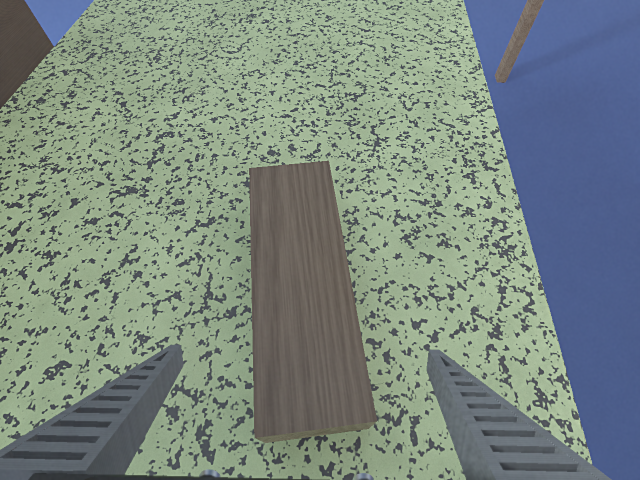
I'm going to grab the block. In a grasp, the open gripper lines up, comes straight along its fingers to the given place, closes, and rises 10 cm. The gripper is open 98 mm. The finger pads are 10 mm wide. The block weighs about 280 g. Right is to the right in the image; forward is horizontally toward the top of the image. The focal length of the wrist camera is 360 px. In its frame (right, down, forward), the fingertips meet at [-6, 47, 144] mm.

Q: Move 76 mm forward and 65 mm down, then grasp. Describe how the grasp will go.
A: It's held firmly, and lifts cleanly.

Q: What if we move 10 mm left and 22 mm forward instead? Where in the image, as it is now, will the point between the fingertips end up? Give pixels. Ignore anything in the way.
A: [282, 305]

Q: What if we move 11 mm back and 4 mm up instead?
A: [303, 384]

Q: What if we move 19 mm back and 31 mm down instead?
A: [306, 419]

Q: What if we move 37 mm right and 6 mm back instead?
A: [399, 374]

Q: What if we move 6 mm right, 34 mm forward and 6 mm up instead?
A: [318, 274]

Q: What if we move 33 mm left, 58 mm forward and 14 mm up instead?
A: [233, 219]

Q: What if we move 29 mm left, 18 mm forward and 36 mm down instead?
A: [251, 339]

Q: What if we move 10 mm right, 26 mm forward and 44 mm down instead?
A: [327, 329]
